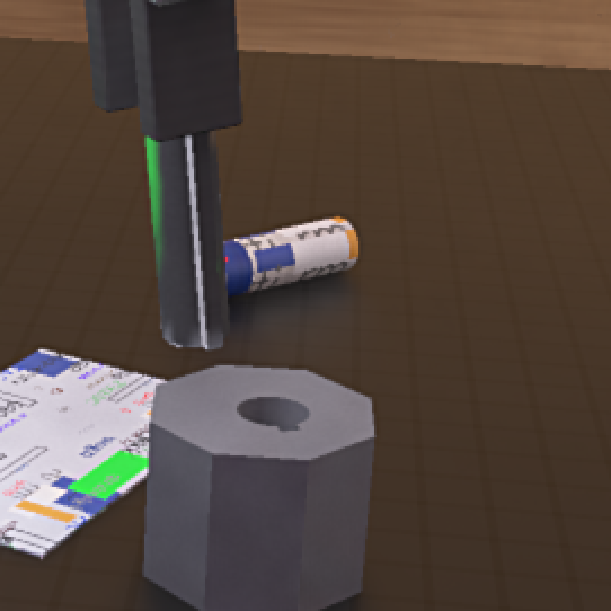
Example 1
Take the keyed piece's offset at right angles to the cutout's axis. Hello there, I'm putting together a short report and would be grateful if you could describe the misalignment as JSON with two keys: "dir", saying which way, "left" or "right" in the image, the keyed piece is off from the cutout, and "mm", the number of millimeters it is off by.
{"dir": "left", "mm": 14.9}
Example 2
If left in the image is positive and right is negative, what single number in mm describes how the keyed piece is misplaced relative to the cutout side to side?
+14.9 mm
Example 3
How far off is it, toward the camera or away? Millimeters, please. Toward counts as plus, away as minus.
-12.7 mm
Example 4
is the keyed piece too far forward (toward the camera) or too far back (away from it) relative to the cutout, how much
too far back, 12.7 mm
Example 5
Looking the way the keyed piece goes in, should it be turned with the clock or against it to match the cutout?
With it
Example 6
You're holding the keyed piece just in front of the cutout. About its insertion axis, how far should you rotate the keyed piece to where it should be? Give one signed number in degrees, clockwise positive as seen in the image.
+5°
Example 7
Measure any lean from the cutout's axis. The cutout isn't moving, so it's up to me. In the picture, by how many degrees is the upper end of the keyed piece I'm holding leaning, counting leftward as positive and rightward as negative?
7°
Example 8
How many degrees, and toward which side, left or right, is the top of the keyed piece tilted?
7 degrees, left
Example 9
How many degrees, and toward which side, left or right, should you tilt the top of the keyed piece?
7 degrees, right
